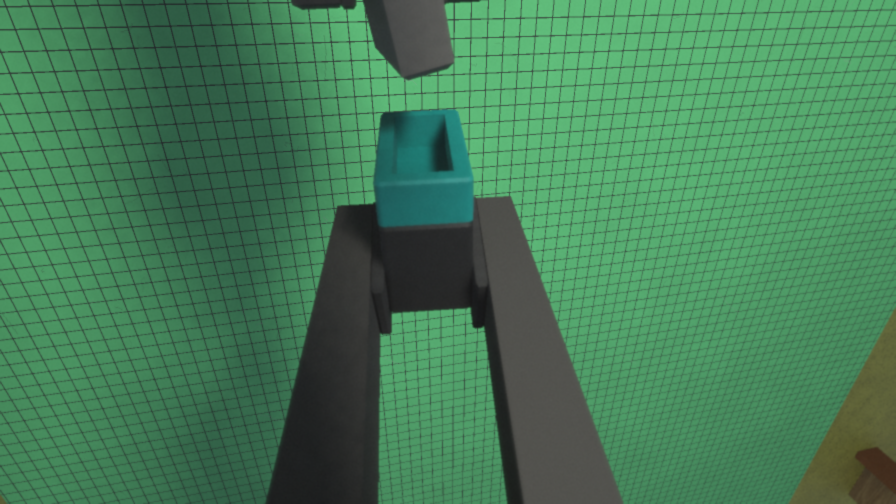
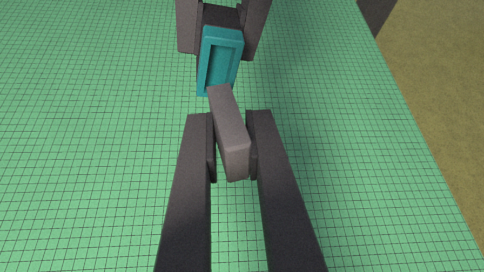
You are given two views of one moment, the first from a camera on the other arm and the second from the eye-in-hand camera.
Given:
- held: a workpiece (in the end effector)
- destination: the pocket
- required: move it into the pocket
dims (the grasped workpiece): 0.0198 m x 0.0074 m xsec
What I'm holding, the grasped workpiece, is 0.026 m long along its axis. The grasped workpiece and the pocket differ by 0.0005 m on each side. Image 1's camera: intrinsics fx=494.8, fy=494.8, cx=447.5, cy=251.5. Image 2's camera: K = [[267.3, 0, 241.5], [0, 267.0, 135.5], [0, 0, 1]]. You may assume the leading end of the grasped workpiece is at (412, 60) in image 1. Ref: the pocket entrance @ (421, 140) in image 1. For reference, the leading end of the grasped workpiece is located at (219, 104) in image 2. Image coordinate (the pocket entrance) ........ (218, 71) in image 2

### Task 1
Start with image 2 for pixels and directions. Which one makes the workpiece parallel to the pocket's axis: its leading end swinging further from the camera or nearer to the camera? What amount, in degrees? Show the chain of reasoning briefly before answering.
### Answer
If it were straight, the workpiece would be seen about 44° from end-on
It's seen about 47° from end-on
Its tail end leans 47 - 44 = 3° further from the camera, so its leading end points nearer to the camera
Answer: further, 3 degrees

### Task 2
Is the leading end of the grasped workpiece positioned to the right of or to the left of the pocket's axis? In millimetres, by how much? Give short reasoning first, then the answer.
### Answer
Leading end at (219, 104), pocket at (218, 71)
Gap along the axis ≈ 10.3 mm
Pushed straight in, it lands at (217, 85)
Its miss has a component of 2.1 px to the left
Scale that way ≈ 2.76 px/mm
Offset = 2.1 / 2.76 = 0.8 mm
Answer: left, 0.8 mm

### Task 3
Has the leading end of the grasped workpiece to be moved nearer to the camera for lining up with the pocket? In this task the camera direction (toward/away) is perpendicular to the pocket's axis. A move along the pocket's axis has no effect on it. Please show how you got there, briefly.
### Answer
Image 2: leading end at (219, 104), pocket at (218, 71)
Image 1: leading end at (412, 60), pocket at (421, 140)
Let g be the gap along the axis, d the offset away from image 2's camera, and s the offset to the right in image 2
s ≈ -0.8 mm
In image 2 it looks 11.0 mm out along the axis: 0.61 g + 0.79 d + 0.01 s = 11.0
In image 1 it looks 11.8 mm out along the axis: 0.91 g + 0.39 d - 0.09 s = 11.8
Solving: g = 10.3 mm, d = 6.0 mm
Answer: yes

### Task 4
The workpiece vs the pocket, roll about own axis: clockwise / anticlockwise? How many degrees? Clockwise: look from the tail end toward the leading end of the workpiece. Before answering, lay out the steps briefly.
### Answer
Across its leading end, its midline runs from (211, 105) to (227, 102)
Matched to the pocket, that would run from (211, 104) to (227, 104)
So it's rolled about 14° anticlockwise
Answer: anticlockwise, 14 degrees

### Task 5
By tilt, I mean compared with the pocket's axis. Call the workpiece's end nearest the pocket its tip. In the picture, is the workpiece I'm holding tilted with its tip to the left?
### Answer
Yes
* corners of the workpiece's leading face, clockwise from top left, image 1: (382, 52), (415, 43), (447, 68), (408, 80)
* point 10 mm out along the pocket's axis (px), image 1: (417, 74)
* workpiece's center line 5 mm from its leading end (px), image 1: (404, 24)
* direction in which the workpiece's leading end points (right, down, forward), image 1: [0.19, 0.79, 0.59]
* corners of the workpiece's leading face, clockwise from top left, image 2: (208, 86), (226, 83), (228, 119), (213, 122)
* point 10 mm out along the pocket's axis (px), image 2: (220, 90)
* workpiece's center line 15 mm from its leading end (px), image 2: (230, 137)
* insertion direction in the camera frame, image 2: [-0.11, -0.77, 0.62]
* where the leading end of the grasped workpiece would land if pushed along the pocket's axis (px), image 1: (416, 125)

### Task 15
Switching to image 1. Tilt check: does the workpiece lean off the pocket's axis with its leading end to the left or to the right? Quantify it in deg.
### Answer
right, 9 degrees

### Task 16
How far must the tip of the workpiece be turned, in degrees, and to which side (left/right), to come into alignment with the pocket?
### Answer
9 degrees, left
